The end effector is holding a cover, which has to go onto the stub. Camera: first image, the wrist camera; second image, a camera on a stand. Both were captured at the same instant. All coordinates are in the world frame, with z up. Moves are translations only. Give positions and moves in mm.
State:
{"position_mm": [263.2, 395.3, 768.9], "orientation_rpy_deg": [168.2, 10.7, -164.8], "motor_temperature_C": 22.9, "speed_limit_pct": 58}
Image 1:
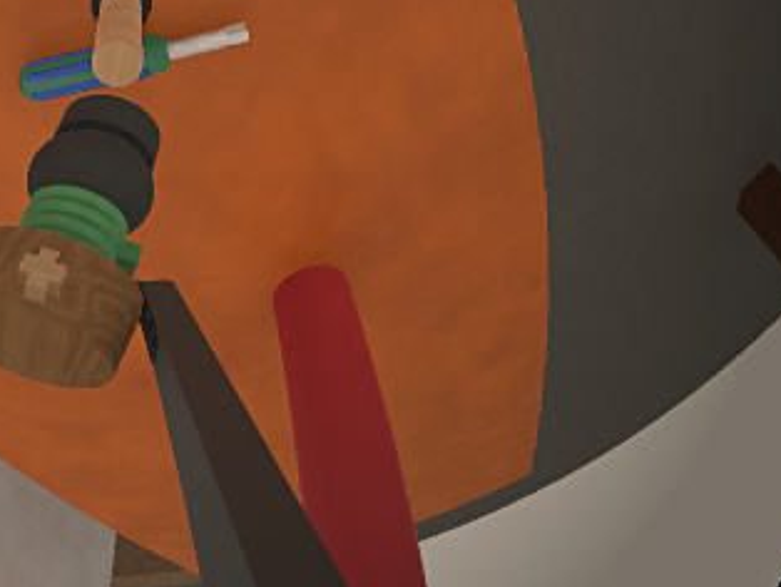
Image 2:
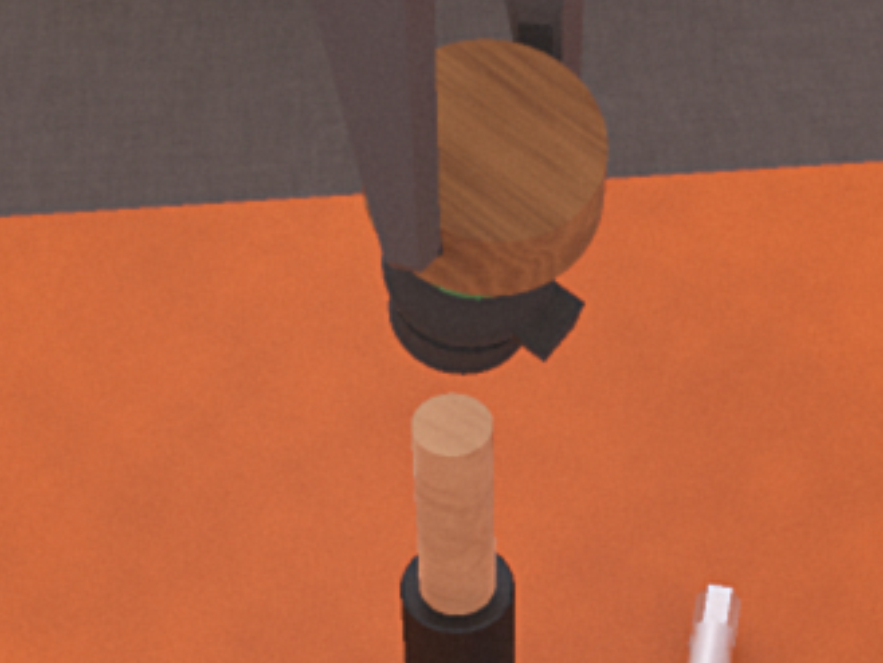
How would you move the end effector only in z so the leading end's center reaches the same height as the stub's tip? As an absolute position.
[263.2, 395.3, 738.8]
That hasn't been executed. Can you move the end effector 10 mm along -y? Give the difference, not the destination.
[0.0, -10.0, 0.0]
